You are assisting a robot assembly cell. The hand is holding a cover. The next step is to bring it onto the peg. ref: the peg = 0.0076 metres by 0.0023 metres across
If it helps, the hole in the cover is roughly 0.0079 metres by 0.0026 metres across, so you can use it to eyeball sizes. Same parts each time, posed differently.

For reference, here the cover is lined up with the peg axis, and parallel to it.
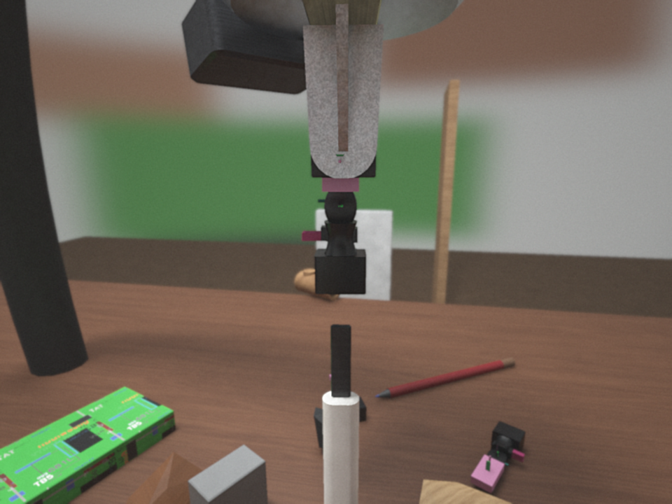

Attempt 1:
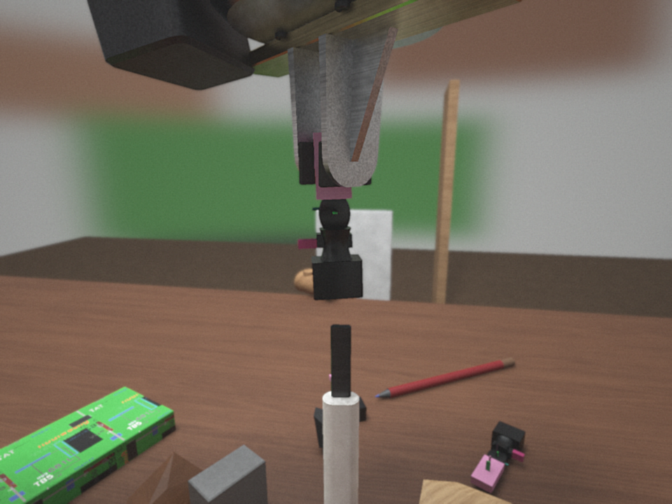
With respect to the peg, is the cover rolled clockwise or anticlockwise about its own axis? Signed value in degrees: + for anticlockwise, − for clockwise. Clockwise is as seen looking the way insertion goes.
6.4
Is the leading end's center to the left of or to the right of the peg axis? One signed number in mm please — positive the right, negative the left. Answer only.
-1.2
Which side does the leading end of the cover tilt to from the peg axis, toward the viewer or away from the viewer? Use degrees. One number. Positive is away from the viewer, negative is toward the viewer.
-2.3
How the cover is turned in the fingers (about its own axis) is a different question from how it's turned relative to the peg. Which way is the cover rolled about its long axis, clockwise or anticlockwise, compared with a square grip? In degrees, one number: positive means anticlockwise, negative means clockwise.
-31.8
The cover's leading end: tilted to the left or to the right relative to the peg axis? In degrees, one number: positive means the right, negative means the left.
1.9
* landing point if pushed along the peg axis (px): (337, 322)
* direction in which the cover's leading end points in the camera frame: [0.04, 0.98, 0.20]
